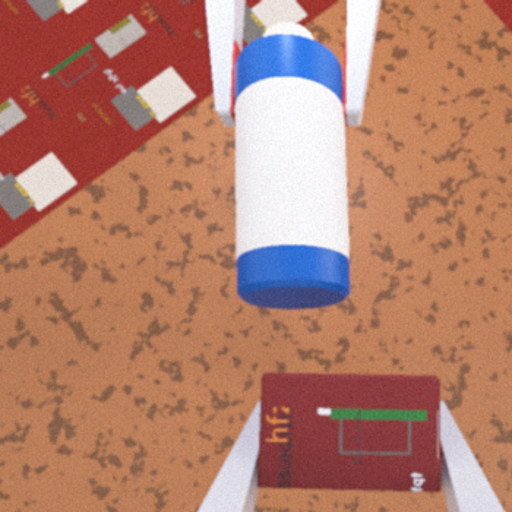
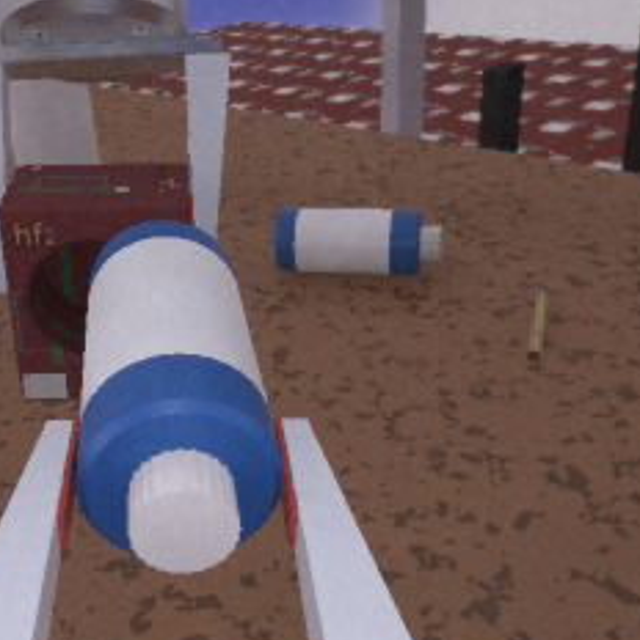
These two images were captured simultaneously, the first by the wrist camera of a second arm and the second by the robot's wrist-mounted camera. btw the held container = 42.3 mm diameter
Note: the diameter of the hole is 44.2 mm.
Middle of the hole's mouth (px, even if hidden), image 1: [357, 379]
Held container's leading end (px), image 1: [294, 299]
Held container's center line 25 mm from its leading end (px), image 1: [293, 235]
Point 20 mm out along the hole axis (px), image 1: [358, 331]
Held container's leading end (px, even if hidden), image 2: [162, 284]
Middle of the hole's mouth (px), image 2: [93, 304]
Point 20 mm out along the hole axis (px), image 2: [88, 334]
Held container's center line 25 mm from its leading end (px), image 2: [166, 325]
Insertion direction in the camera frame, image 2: [-0.02, -0.50, 0.86]
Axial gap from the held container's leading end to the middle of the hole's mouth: 28.7 mm
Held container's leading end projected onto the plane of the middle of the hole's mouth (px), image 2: [163, 243]
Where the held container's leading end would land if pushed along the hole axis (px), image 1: [292, 375]
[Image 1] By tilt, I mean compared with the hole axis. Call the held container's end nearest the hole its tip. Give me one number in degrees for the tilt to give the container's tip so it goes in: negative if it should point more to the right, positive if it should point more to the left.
+3.1°
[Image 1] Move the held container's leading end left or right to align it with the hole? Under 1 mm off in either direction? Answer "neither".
Right
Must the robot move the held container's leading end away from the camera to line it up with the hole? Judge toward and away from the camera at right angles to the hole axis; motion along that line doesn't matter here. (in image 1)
Yes
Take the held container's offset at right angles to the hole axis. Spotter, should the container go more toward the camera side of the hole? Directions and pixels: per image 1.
No
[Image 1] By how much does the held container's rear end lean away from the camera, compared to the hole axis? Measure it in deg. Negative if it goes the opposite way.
-0.1
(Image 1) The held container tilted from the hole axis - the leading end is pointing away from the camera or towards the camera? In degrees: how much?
0.1° away
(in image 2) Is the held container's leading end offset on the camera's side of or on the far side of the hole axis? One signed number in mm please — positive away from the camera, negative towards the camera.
-25.2
